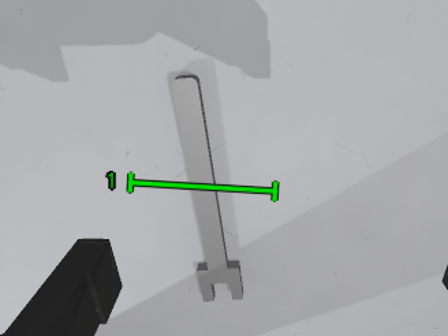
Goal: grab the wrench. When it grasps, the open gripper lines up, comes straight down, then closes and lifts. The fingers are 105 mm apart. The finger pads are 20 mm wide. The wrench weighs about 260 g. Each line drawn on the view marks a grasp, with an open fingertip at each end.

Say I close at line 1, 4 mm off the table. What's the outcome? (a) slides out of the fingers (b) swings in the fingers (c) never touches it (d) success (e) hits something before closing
d
